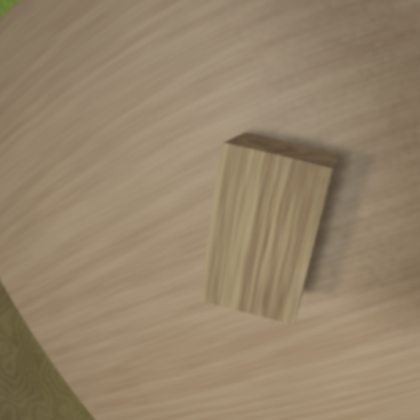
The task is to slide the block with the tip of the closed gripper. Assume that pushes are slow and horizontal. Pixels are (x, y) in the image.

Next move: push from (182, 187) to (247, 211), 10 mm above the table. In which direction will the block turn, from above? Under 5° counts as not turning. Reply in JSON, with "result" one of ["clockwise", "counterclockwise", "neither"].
{"result": "neither"}

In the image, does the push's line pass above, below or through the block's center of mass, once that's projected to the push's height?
Through it

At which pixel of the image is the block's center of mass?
(267, 226)

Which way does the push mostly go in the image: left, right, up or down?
right
